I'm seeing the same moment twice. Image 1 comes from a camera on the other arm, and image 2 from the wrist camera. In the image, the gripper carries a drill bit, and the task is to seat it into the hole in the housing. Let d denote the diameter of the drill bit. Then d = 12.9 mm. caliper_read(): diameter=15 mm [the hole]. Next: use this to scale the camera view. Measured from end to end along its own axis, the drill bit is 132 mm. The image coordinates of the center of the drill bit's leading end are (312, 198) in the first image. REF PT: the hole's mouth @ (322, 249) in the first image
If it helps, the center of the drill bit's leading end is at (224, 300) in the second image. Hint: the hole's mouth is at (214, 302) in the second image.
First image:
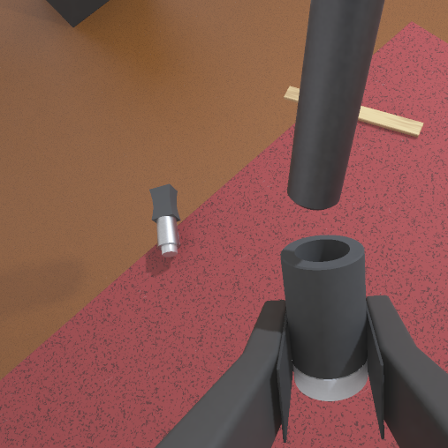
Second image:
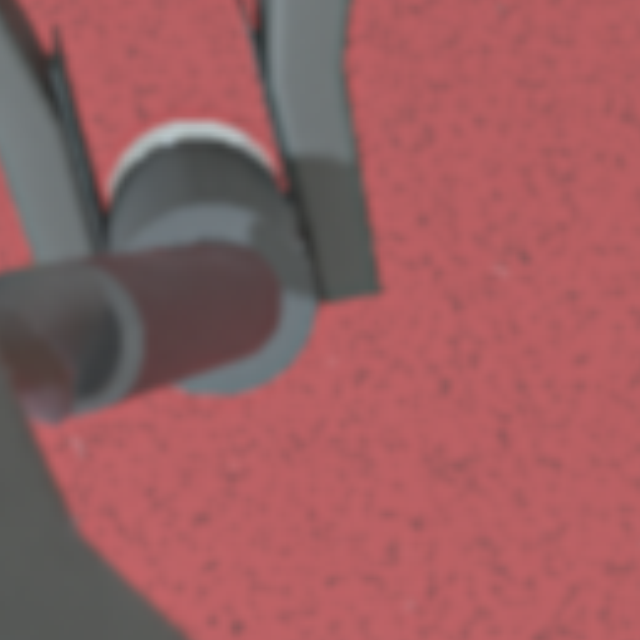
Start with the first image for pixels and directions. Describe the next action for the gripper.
Swing the drill bit's rear end 12.2° left and 17.3° to the far side, pivoting on its leading end. Shift the drill bit 1 mm right and 5 mm to the far side. Then slide it straight in.
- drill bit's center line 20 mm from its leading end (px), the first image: (326, 119)
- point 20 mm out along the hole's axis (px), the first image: (316, 177)
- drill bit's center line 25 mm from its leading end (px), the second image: (165, 314)
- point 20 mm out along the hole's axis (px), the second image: (225, 359)
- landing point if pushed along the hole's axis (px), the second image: (214, 257)
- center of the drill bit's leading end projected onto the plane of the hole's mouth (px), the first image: (317, 258)
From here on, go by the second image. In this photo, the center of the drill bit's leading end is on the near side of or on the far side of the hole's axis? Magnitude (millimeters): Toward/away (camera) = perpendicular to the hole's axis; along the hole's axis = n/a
near side, 5 mm
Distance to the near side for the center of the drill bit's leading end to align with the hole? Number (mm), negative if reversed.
-5
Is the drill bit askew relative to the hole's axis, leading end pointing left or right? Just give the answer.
right
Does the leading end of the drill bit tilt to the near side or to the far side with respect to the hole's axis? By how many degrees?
far side, 16.5°
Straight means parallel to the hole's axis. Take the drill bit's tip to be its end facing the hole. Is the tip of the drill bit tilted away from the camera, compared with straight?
Yes
